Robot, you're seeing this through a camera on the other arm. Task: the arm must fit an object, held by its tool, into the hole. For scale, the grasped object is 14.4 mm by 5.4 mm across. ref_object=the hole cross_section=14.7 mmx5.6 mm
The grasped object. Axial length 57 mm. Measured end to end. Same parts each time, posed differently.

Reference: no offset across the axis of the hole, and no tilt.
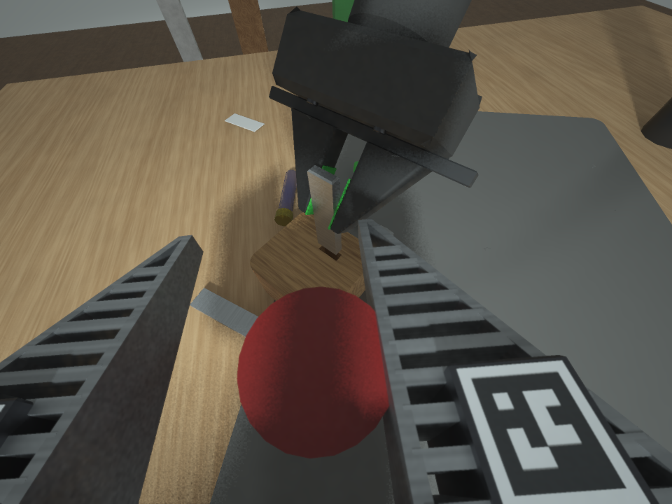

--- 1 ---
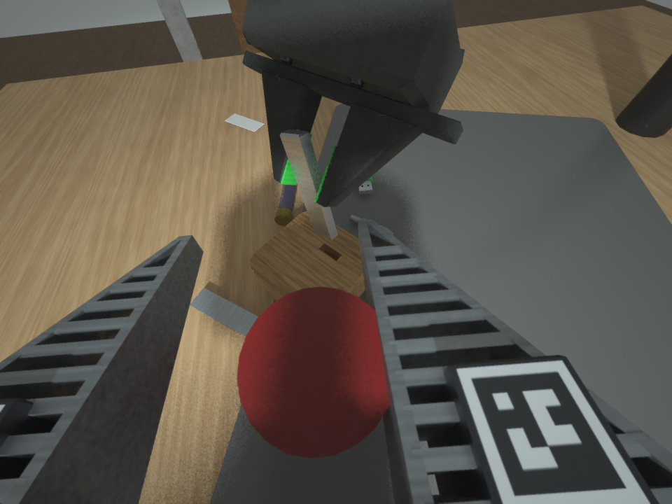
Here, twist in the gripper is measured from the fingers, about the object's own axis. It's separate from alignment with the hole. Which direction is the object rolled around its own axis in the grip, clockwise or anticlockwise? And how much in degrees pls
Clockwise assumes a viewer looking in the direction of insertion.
clockwise, 7°

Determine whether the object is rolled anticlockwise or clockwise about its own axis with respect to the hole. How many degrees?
clockwise, 4°

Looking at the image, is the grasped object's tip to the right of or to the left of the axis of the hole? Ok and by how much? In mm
left, 1.3 mm

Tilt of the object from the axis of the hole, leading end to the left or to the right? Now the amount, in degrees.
right, 10°

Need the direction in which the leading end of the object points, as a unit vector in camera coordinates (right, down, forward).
[0.23, 0.73, 0.64]

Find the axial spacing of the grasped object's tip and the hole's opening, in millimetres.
20.2 mm

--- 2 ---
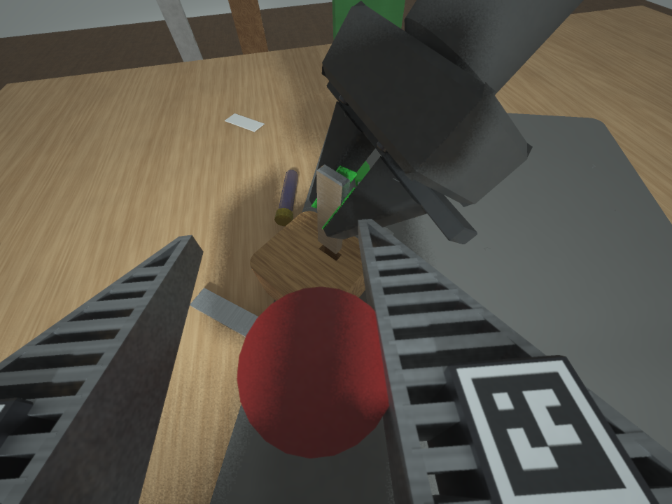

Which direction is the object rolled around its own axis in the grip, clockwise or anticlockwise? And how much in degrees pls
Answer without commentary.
anticlockwise, 29°

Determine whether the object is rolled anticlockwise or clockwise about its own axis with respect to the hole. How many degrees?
0°

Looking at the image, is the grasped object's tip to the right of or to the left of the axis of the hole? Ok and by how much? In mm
0.0 mm

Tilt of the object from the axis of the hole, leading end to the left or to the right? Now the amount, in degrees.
left, 4°

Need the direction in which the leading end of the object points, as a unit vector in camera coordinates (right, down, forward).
[-0.05, 0.51, 0.86]

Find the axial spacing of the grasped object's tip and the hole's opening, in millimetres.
7.3 mm

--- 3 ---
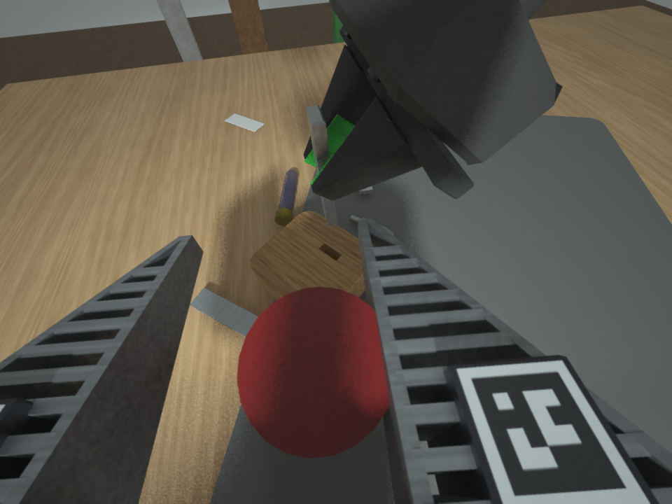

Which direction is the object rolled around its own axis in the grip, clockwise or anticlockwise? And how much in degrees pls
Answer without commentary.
0°

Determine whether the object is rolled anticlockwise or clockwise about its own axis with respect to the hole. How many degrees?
clockwise, 38°

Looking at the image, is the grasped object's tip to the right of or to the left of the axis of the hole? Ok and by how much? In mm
right, 1.7 mm

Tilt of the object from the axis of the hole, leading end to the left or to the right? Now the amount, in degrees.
right, 3°

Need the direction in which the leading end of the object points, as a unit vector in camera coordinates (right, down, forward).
[0.08, 0.59, 0.81]

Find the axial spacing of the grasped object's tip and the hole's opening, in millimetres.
28.0 mm

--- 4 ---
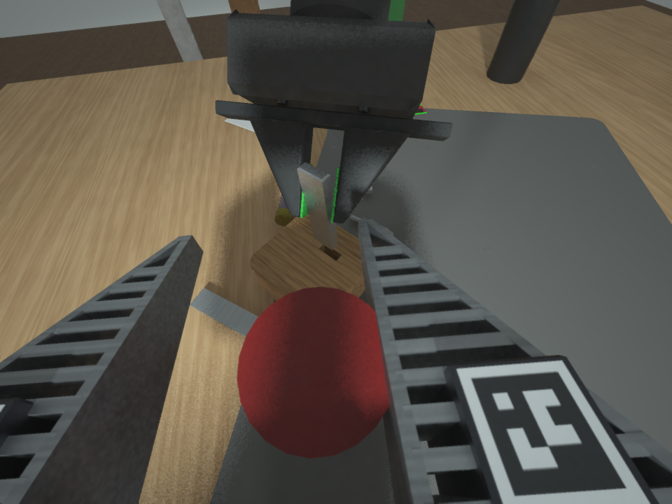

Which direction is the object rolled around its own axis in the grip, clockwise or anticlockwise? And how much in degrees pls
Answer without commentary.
clockwise, 26°

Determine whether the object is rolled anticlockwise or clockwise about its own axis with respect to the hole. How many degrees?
anticlockwise, 1°

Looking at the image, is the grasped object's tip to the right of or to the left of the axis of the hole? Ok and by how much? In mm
left, 2.0 mm

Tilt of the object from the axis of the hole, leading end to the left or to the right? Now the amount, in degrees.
right, 2°

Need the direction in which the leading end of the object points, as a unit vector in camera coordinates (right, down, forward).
[0.06, 0.51, 0.86]

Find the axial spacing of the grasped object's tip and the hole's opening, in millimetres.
8.0 mm

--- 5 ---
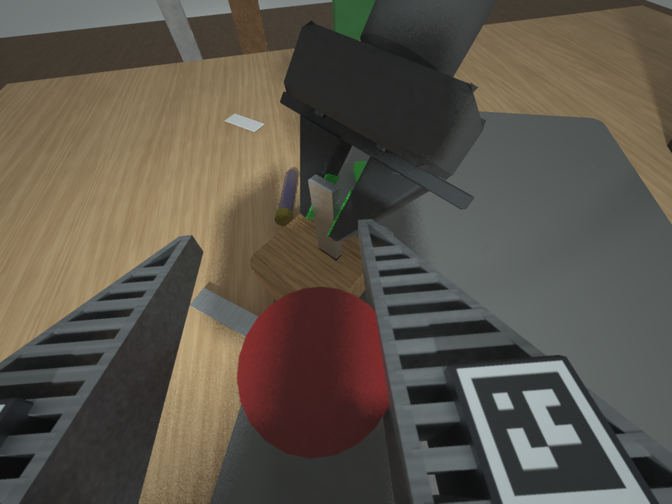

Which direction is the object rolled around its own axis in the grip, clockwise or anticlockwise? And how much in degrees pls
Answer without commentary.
anticlockwise, 5°

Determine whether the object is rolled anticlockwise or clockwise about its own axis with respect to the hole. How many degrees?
0°

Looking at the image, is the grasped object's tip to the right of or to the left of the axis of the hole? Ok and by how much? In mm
right, 0.1 mm

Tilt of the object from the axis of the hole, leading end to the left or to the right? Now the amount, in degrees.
0°

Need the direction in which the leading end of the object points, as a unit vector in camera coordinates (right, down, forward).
[0.04, 0.55, 0.84]

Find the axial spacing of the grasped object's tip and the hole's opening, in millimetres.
0.7 mm

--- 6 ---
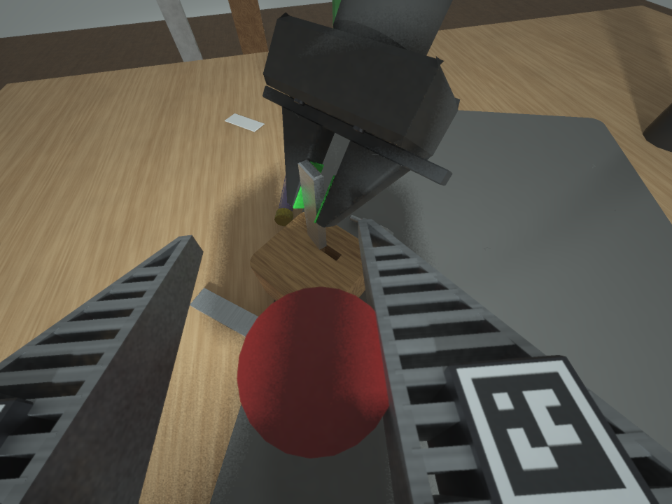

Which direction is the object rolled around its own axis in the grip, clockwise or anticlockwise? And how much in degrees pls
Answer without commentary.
clockwise, 15°

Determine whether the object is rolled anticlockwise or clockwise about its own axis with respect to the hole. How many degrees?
clockwise, 17°

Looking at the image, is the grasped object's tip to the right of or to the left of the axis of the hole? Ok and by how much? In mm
left, 7.5 mm

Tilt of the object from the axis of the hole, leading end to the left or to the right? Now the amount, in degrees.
left, 2°

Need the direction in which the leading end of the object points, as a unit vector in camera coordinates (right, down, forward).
[-0.01, 0.56, 0.83]

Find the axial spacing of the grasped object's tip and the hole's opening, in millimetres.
2.2 mm

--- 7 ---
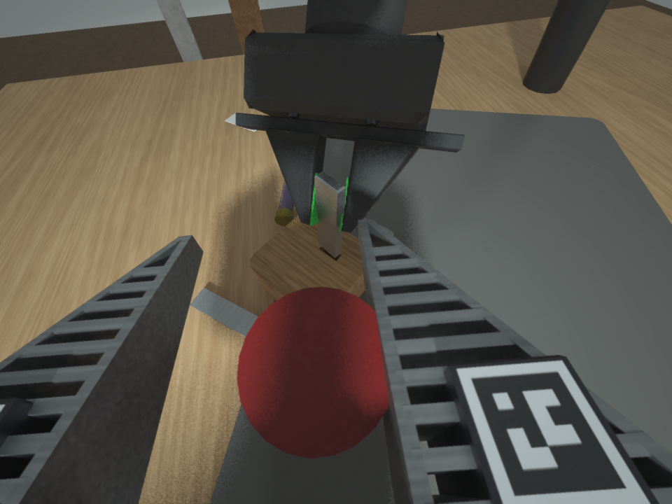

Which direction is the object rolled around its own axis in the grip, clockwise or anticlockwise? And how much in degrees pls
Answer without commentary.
clockwise, 27°

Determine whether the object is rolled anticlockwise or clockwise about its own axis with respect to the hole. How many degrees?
clockwise, 5°

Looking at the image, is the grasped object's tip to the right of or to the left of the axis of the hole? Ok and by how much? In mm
left, 0.1 mm

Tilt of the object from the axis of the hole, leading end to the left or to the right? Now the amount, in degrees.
left, 3°

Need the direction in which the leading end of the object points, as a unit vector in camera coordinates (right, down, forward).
[-0.02, 0.52, 0.86]

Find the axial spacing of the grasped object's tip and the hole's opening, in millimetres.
3.3 mm
